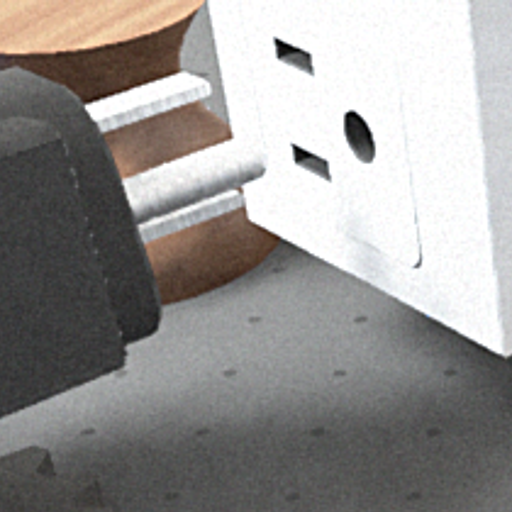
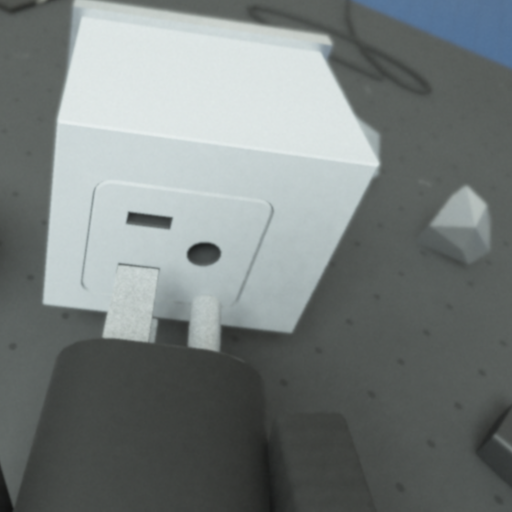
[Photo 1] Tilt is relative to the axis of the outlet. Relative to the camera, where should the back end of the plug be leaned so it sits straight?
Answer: Toward the camera
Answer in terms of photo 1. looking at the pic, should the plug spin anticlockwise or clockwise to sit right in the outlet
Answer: clockwise
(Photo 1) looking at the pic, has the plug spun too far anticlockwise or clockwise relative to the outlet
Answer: anticlockwise
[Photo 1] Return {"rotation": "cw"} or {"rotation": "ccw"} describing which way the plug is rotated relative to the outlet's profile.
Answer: {"rotation": "ccw"}
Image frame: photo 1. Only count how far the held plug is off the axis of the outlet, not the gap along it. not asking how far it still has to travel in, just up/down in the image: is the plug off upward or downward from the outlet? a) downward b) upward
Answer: b
